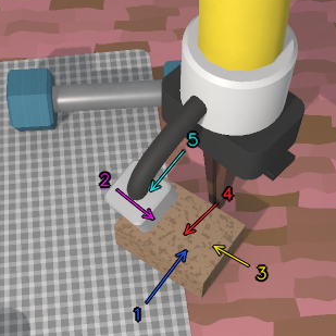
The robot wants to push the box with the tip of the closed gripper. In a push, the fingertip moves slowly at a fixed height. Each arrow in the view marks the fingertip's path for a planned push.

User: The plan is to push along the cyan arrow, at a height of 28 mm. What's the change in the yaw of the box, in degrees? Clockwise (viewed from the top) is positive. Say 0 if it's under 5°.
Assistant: -16
